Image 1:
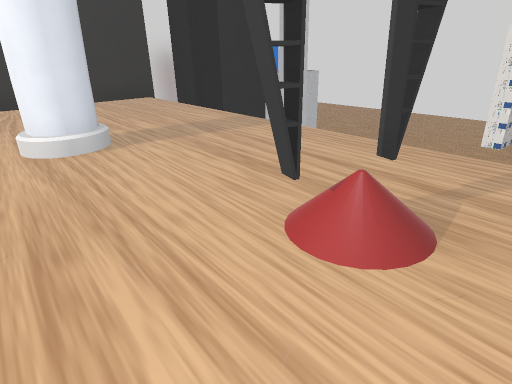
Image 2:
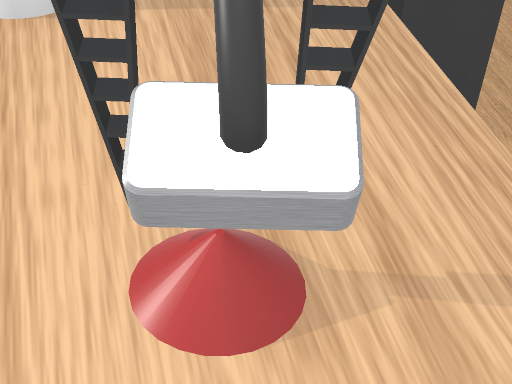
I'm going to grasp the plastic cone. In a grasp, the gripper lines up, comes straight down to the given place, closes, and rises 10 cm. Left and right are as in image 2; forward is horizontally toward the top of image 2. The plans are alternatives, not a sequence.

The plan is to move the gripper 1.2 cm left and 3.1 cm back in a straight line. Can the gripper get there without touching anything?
Yes

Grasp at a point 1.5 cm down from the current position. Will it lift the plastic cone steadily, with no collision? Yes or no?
No

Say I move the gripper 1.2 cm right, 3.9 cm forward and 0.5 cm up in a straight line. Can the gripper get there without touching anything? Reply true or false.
true

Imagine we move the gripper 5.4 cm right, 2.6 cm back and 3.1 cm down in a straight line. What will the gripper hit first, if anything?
The plastic cone

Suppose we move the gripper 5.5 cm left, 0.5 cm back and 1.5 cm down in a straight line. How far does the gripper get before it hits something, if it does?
About 2.2 cm

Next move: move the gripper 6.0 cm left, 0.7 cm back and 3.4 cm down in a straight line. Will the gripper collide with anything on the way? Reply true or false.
true
